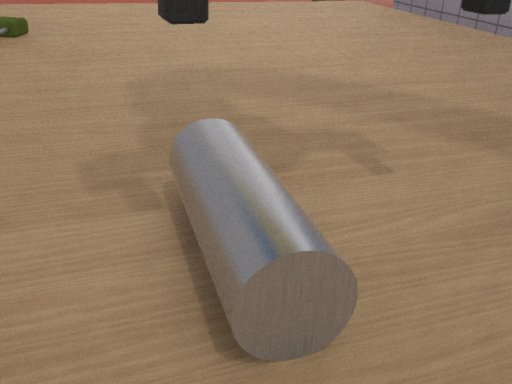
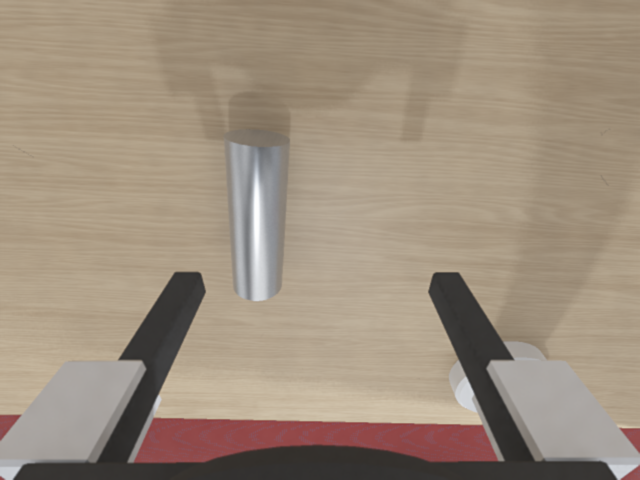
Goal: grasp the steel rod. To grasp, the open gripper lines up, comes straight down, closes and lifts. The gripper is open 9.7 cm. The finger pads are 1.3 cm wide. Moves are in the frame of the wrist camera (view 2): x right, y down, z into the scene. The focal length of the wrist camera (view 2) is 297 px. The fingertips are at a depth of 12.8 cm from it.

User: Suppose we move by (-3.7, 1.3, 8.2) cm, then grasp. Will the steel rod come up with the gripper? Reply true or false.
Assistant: false

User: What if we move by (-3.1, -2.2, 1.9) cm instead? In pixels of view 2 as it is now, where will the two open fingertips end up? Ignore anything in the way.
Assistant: (156, 230) and (353, 231)

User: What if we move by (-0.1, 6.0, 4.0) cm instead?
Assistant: (229, 377) and (401, 377)
